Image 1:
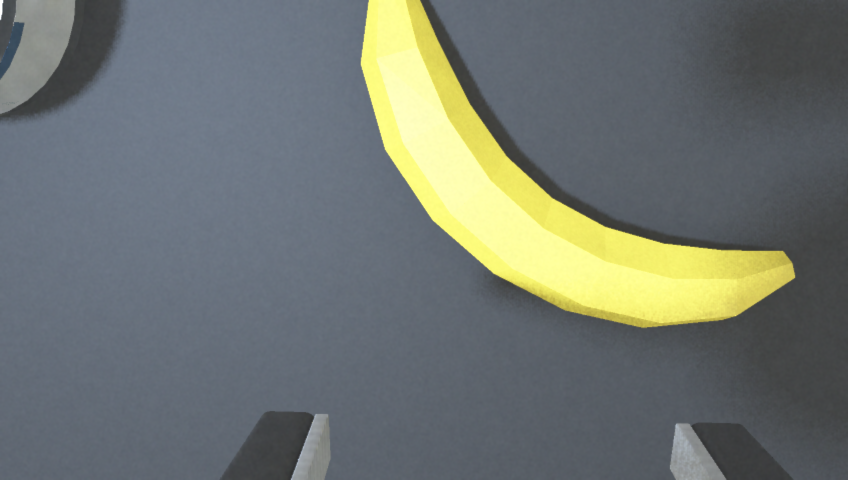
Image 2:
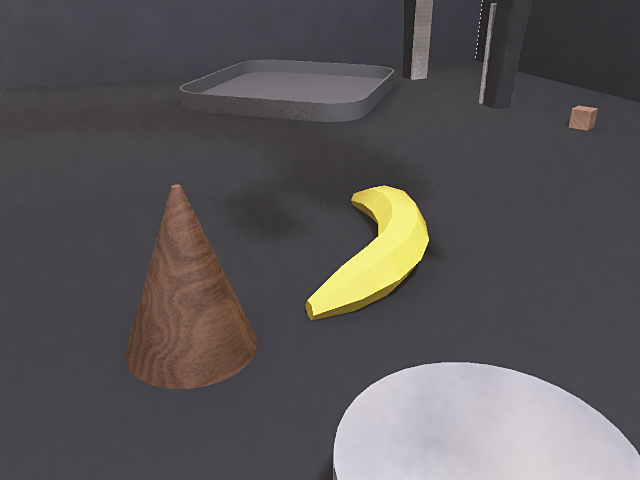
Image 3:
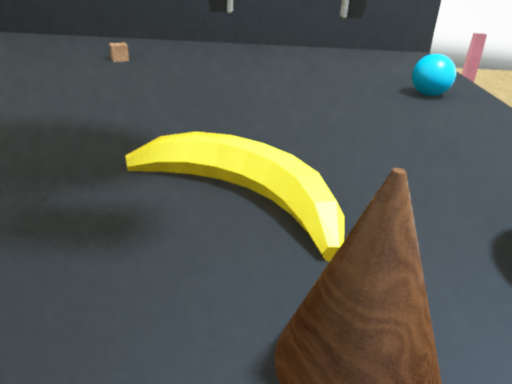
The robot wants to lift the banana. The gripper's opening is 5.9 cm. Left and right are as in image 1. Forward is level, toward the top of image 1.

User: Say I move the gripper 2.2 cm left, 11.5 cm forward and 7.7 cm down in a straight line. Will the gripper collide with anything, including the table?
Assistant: No
